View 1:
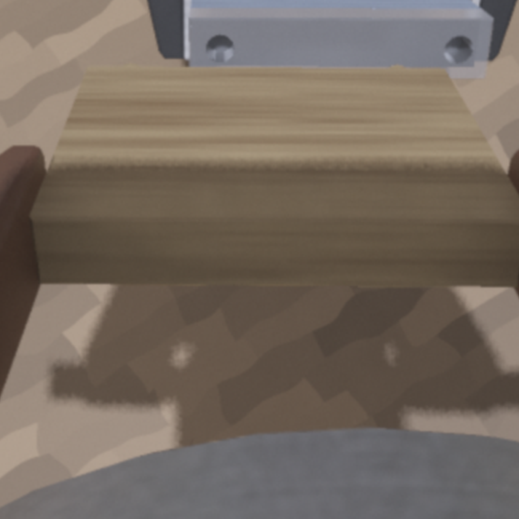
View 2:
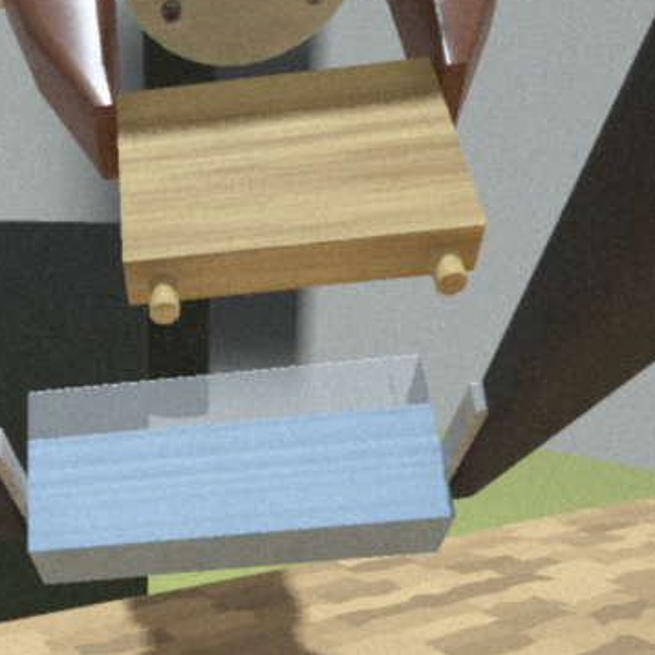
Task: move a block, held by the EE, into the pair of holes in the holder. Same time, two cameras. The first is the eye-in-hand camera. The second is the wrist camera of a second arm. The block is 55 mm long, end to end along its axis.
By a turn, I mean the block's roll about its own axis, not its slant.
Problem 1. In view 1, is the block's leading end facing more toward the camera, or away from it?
Away
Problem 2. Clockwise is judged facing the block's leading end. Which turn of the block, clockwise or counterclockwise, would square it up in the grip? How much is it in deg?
0.0°
